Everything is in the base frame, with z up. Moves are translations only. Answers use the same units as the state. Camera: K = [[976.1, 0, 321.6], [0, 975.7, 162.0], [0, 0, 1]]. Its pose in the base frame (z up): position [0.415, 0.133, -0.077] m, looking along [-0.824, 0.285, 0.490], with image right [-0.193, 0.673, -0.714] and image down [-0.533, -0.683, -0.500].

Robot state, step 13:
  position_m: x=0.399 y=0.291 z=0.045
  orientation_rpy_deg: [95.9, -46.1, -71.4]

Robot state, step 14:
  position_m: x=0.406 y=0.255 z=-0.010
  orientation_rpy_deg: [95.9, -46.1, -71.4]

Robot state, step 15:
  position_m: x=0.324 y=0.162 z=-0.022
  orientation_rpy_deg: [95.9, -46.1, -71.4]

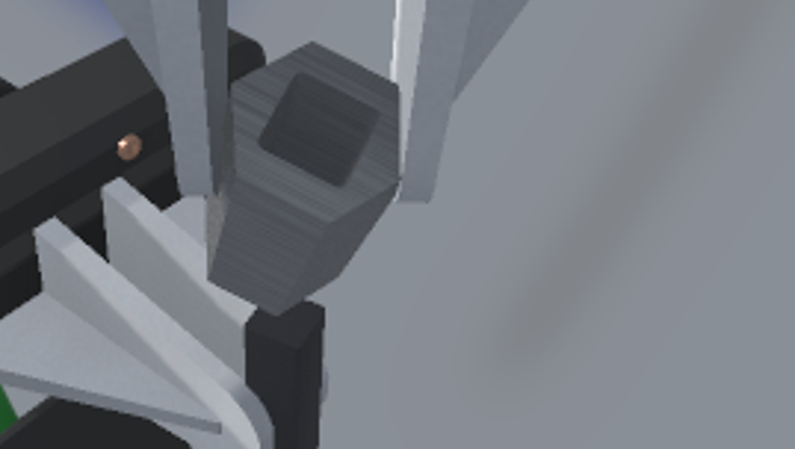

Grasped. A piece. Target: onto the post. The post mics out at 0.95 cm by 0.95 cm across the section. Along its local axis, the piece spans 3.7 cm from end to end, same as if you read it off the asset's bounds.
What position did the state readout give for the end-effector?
x=0.324 y=0.162 z=-0.022

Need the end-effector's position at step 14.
x=0.406 y=0.255 z=-0.010

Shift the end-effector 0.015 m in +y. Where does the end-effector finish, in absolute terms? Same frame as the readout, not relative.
x=0.324 y=0.177 z=-0.022
